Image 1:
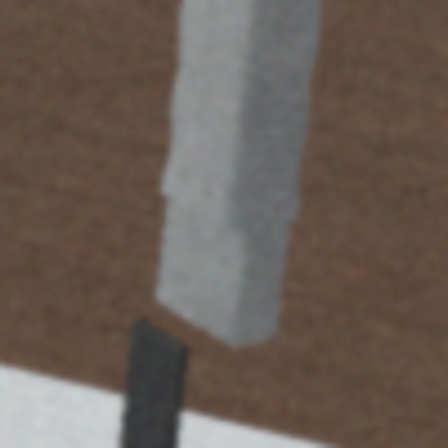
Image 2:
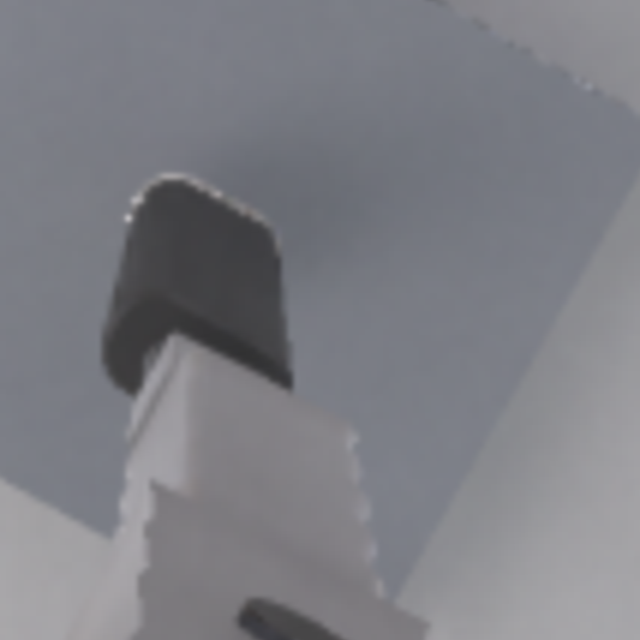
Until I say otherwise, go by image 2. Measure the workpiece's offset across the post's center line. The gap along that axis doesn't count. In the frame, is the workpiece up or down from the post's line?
It's up from the line in the frame.

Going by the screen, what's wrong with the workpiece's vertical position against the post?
It's high

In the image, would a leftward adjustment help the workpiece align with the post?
Yes

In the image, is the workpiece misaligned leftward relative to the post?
No
